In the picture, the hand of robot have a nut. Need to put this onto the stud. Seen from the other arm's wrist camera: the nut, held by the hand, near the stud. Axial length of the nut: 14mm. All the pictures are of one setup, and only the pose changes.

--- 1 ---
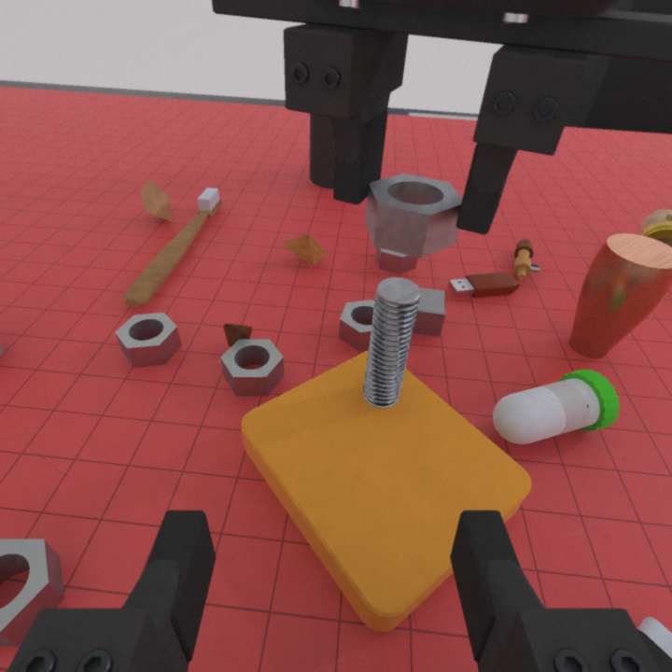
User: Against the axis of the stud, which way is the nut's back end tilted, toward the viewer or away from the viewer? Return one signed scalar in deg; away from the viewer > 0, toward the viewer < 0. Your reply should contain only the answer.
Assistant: 0
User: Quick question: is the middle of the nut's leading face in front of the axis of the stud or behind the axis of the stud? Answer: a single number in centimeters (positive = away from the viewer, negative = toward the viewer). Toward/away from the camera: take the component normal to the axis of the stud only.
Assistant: 0.00
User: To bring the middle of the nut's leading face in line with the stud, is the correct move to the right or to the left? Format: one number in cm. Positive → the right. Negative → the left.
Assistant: 0.00

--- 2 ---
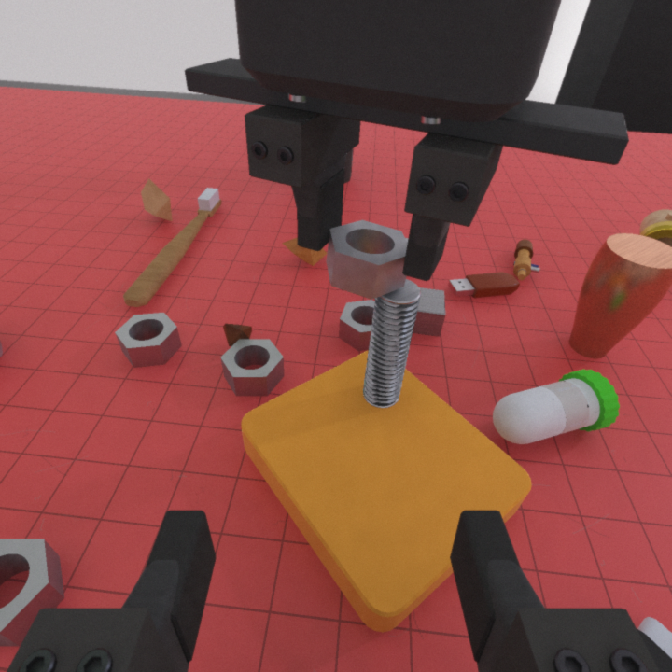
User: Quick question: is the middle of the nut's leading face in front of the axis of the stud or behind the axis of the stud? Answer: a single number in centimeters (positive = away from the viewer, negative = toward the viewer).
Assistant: 0.37
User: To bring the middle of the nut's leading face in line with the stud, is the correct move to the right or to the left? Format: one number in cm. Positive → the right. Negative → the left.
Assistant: 1.28

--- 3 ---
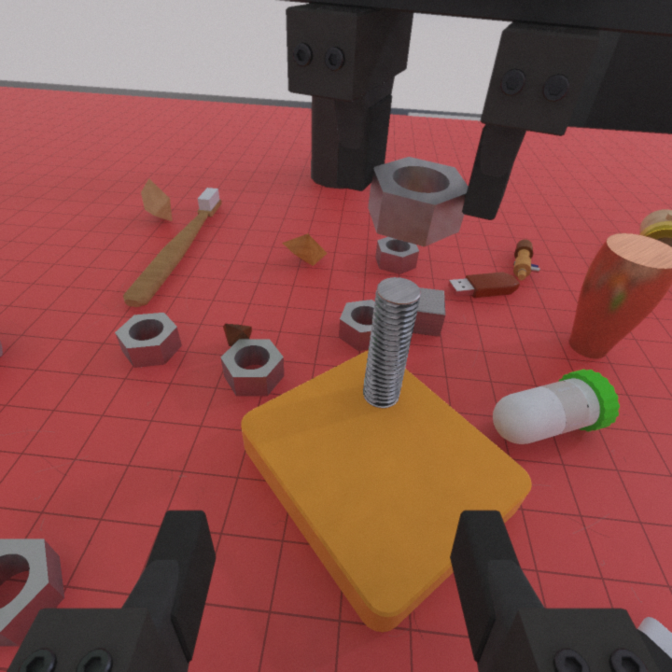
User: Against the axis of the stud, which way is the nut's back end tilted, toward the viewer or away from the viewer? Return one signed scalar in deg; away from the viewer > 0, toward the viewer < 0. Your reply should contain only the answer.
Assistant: -4
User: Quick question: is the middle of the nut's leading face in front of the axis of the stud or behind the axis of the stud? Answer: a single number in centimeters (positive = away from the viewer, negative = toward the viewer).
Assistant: 0.16
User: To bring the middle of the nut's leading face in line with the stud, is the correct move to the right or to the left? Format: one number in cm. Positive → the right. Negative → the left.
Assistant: -0.04

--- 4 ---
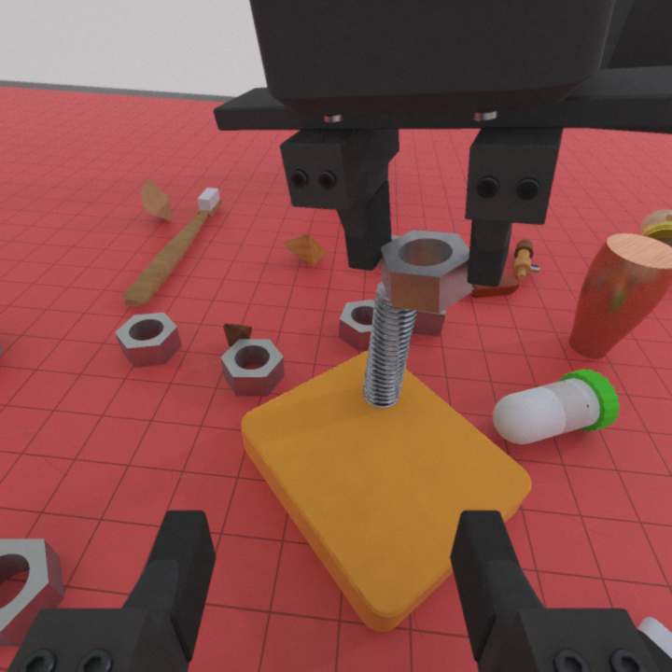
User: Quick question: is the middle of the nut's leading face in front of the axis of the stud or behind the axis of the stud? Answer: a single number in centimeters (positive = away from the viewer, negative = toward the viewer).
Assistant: -0.38
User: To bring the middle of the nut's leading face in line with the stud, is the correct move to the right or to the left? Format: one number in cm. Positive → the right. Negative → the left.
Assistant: -0.85

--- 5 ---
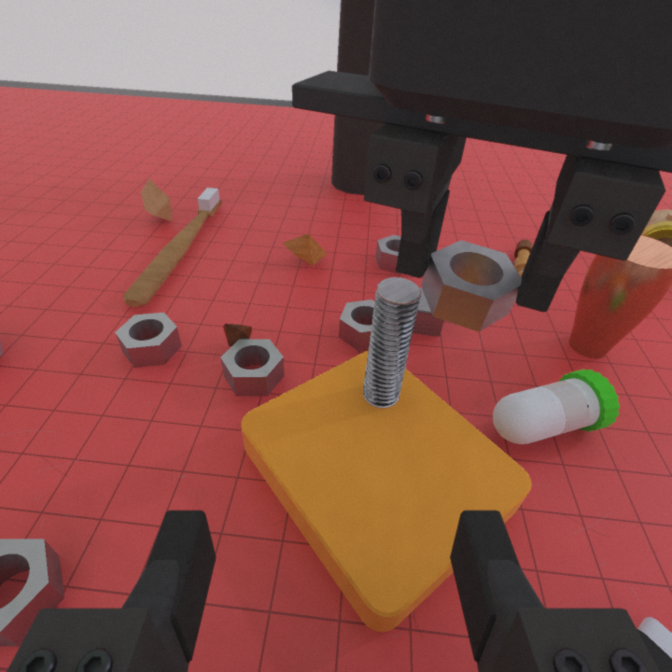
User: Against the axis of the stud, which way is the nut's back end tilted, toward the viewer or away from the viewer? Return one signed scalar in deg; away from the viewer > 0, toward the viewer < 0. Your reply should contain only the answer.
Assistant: -5
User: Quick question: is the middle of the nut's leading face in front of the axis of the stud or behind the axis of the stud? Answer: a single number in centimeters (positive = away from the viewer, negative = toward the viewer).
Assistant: -0.17
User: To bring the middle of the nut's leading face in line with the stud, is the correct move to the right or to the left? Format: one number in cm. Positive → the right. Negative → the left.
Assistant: -2.18

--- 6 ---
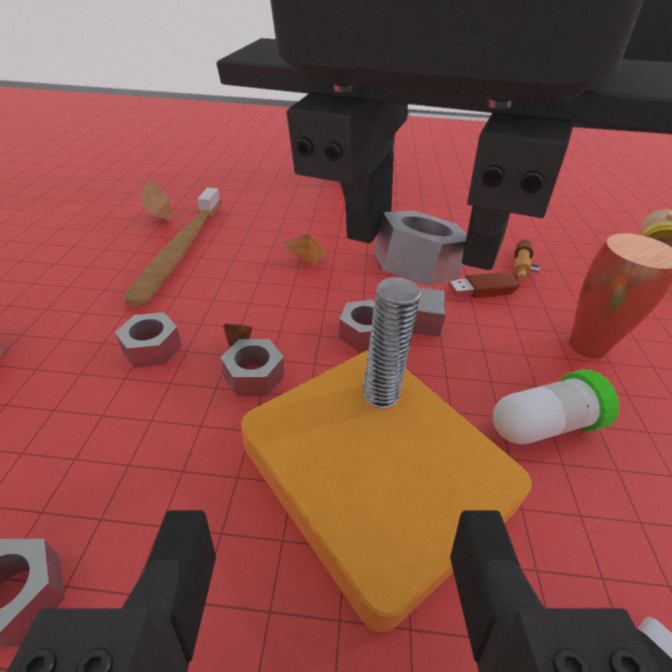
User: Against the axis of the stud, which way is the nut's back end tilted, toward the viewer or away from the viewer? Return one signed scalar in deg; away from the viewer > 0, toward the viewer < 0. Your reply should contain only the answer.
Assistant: 10
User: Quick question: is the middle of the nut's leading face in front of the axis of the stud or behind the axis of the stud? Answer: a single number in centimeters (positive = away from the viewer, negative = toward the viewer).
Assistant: -0.10
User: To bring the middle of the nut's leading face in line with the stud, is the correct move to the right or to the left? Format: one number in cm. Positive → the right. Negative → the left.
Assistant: -0.37

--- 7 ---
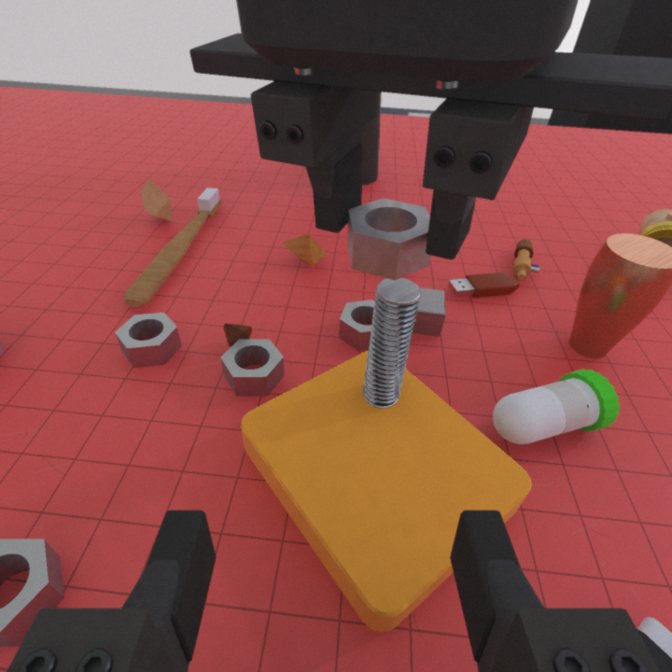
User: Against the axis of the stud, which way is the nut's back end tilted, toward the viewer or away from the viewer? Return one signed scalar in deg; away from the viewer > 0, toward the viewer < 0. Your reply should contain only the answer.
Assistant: -2
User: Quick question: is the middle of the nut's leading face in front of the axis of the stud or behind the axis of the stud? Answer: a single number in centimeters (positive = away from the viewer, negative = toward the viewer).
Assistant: 0.30
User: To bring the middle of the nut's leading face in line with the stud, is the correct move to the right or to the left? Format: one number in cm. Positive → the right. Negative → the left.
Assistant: 0.58

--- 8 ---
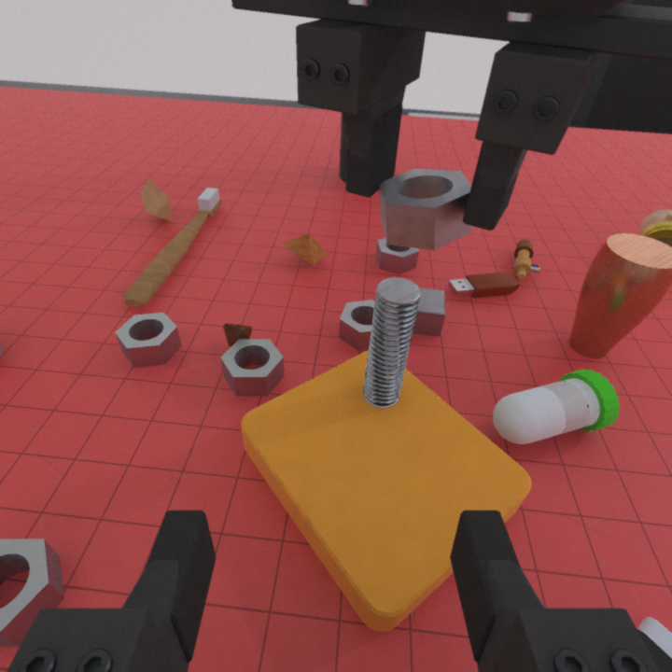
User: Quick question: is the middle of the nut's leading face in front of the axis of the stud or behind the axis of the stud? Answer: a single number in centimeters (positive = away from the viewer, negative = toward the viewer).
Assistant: 0.35
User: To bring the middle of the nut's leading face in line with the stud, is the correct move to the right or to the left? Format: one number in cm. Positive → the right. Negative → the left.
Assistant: -0.45
